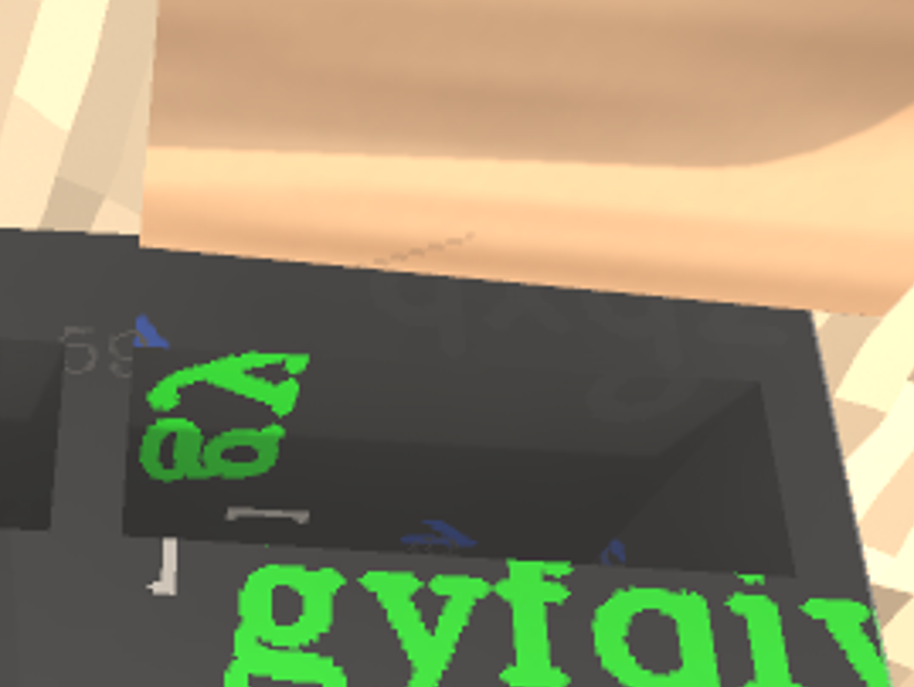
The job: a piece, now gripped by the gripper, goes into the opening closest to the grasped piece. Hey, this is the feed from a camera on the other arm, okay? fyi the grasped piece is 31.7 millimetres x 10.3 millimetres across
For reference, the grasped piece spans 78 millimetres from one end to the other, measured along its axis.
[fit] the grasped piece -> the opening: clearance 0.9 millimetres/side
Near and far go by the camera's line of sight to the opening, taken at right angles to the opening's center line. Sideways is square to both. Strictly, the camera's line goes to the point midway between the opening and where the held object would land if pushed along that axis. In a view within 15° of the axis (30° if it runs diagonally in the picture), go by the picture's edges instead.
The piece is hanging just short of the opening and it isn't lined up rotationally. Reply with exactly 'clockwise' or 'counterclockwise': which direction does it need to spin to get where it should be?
counterclockwise
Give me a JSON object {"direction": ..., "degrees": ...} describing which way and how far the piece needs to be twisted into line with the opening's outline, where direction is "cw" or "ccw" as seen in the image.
{"direction": "ccw", "degrees": 4.4}
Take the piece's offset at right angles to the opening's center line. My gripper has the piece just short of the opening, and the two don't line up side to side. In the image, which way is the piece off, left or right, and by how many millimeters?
Left, 4 mm
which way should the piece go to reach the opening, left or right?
right
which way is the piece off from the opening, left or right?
left
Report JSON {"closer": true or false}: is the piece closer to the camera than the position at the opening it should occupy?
{"closer": false}
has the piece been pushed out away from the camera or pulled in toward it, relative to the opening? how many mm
pushed out away from the camera, 6 mm
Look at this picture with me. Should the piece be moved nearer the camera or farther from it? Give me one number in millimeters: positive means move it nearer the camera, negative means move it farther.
+6 mm
